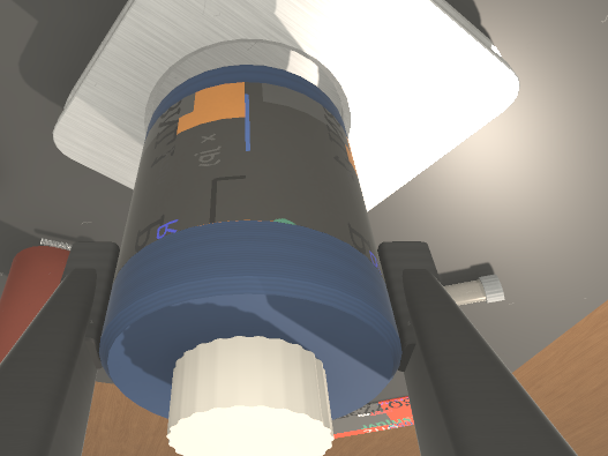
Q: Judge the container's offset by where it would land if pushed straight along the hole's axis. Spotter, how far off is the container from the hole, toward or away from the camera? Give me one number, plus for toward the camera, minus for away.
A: +1.5 mm
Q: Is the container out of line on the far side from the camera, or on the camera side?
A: On the camera side, 1.5 mm.
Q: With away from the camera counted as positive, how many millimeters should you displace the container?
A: 1.5 mm
